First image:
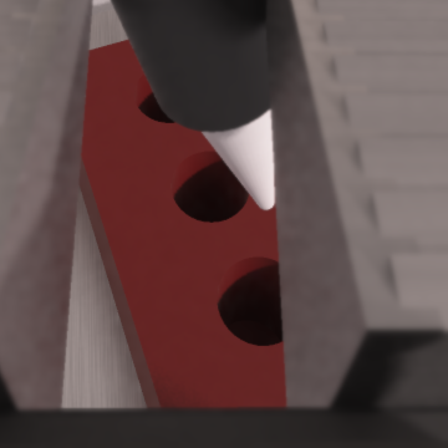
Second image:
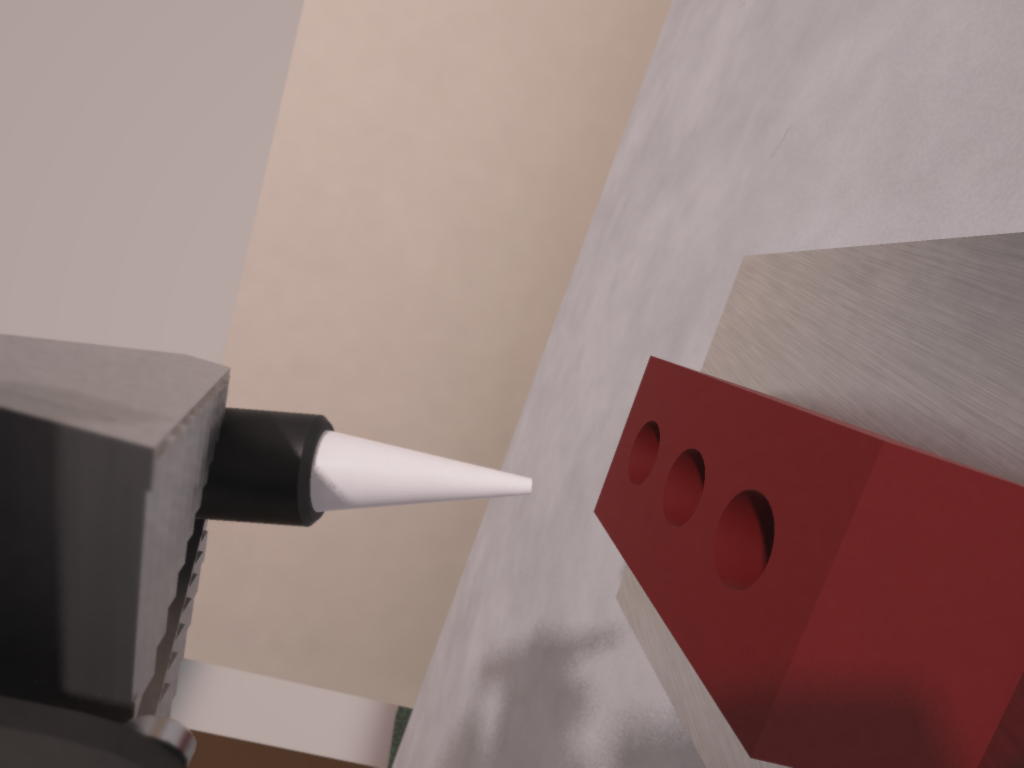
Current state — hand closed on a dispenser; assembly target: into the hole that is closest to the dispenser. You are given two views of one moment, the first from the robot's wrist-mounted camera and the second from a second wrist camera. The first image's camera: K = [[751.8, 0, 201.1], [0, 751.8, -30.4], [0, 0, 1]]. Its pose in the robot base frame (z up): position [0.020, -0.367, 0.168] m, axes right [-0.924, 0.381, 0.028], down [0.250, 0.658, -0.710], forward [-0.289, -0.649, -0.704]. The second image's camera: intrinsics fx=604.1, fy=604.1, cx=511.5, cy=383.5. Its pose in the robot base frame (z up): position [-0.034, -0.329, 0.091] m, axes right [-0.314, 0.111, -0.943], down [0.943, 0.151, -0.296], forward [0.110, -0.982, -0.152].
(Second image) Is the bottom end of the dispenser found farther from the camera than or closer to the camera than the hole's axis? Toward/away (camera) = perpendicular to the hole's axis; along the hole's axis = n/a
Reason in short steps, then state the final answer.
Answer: The second image: leading end at [531, 486], hole at [742, 538]
The first image: leading end at [266, 202], hole at [260, 299]
Let g be the gap along the axis, d the offset away from the second image's camera, and s the offset downward in the second image
s ≈ 1.2 mm
In the second image it looks 28.6 mm out along the axis: 0.85 g + 0.53 d = 28.6
In the first image it looks -2.0 mm across the axis (right is positive): -0.79 d - 0.61 s = -2.0
Solving: g = 32.6 mm, d = 1.6 mm
Answer: farther

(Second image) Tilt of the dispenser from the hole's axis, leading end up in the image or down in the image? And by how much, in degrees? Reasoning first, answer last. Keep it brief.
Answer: Leading end at [531, 486]
30 mm back along its center line: [320, 470]
If it were straight, that would be at [323, 426]
The difference has a component of 44.3 px down in the image
At about 7.34 px/mm, that's 44.3 / 7.34 = 6.0 mm
Its rear end leans asin(6.0 / 30) = 12° that way, so its leading end points up in the image
Answer: 12° up

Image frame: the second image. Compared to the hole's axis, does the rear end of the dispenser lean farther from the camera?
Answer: yes
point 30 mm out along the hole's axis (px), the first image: [278, 215]
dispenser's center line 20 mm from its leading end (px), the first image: [239, 123]
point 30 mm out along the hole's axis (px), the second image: [554, 484]
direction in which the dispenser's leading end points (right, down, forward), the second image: [1.00, 0.08, 0.03]
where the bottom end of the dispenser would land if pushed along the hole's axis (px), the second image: [734, 545]
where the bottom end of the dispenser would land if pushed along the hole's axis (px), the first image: [249, 296]
